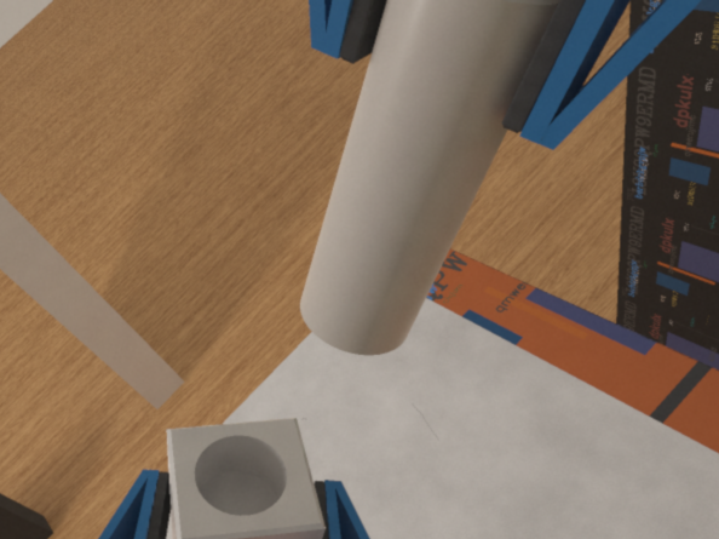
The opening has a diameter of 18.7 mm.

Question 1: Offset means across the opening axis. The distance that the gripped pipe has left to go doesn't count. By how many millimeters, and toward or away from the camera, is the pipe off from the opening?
6.1 mm away from the camera.

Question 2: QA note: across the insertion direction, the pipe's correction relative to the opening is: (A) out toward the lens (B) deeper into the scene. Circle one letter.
A

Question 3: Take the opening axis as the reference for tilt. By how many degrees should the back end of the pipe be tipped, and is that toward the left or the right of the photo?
5°, toward the left.

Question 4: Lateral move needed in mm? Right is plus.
-14.5 mm
